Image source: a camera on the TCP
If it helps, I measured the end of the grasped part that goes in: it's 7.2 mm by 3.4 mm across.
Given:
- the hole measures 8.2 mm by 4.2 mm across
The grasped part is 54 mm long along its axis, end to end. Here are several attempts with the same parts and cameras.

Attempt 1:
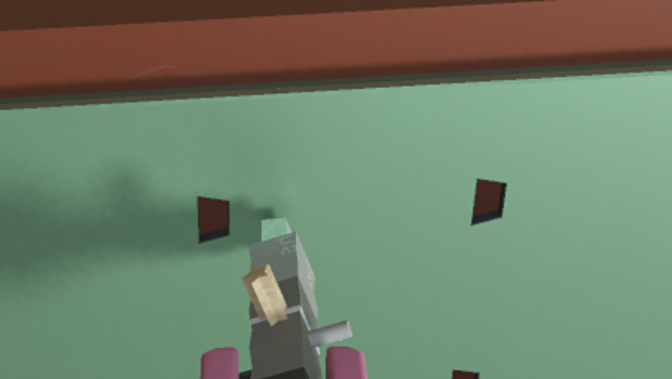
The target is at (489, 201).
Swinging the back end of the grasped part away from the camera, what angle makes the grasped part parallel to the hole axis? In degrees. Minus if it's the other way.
+5.2
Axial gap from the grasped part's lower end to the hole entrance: 2.8 mm

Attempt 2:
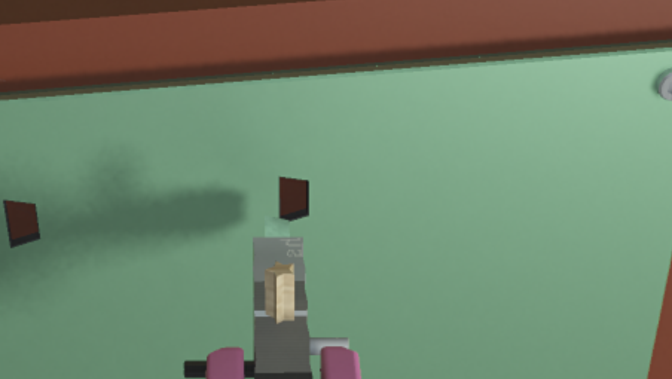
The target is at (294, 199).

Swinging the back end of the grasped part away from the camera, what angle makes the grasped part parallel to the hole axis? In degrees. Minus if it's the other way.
+1.9
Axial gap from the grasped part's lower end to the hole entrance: 8.6 mm

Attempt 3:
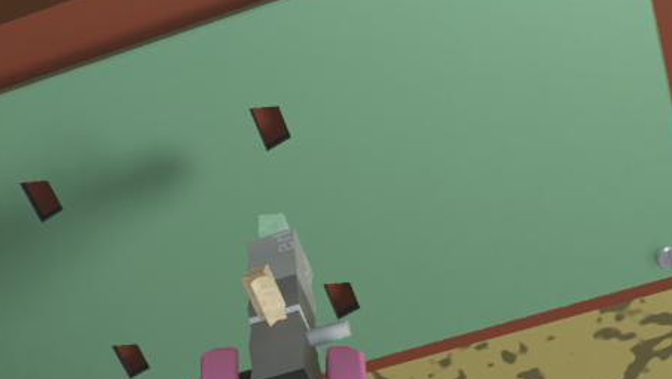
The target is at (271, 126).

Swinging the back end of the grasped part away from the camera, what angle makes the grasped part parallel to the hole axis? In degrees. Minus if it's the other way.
+0.3

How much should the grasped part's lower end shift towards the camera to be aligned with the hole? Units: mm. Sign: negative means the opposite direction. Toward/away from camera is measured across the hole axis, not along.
+0.3
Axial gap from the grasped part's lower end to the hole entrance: 28.1 mm

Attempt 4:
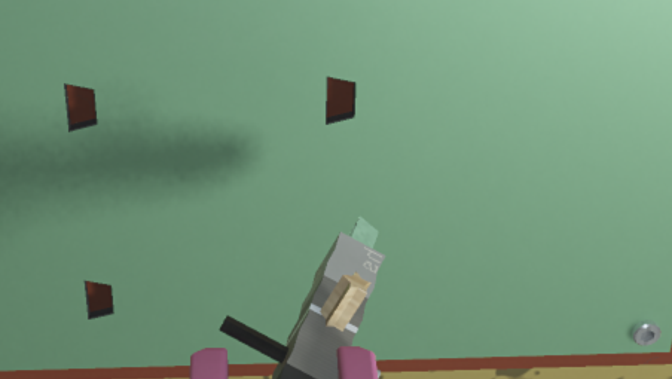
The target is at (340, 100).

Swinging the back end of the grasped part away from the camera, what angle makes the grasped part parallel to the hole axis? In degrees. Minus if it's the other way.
+4.4

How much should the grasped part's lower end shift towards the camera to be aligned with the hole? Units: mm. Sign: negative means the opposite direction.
+7.6
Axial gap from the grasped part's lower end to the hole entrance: 26.2 mm

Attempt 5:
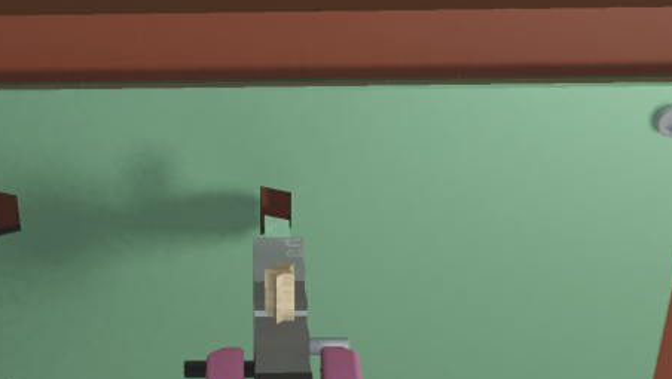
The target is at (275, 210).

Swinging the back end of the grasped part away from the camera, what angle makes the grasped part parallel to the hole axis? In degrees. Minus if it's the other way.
0.0

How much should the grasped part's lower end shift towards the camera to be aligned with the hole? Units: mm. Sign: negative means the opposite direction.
0.0
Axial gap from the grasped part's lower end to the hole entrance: 6.5 mm

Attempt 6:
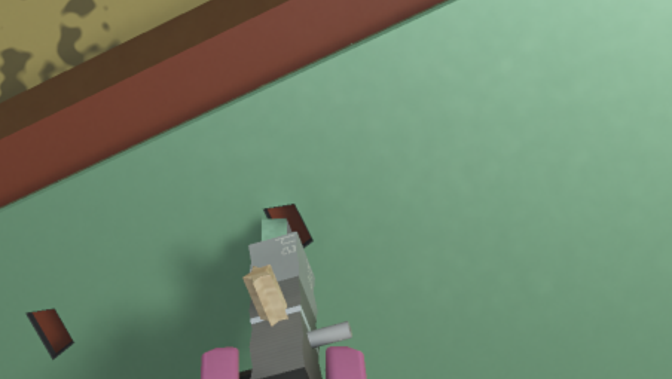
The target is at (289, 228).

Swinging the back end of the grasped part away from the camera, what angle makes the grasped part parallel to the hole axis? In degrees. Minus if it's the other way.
-12.5

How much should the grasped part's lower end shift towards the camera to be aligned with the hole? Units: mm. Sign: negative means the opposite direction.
+0.9
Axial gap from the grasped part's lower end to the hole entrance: 1.0 mm

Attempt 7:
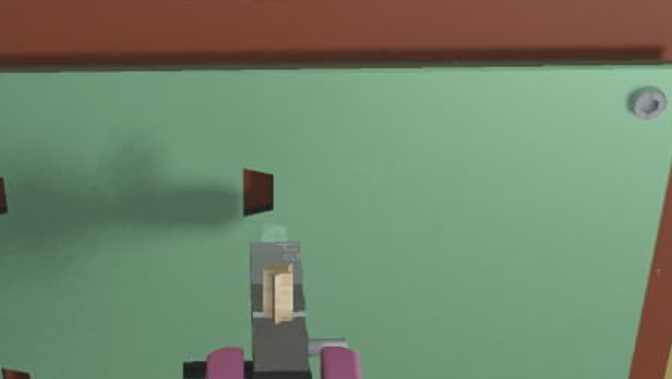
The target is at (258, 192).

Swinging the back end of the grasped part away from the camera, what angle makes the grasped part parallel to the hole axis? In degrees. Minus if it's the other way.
+2.1

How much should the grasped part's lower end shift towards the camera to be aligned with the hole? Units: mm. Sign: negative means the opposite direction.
+1.8
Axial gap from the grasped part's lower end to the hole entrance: 10.5 mm

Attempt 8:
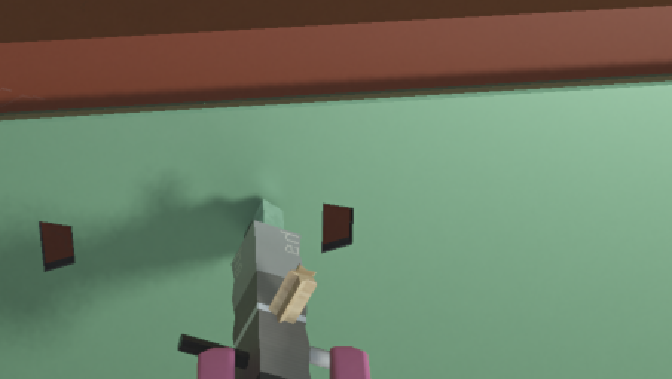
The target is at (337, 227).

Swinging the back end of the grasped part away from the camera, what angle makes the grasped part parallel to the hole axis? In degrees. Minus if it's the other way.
-5.0

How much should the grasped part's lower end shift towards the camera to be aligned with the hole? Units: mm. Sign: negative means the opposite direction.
-4.8
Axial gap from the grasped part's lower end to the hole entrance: 0.7 mm
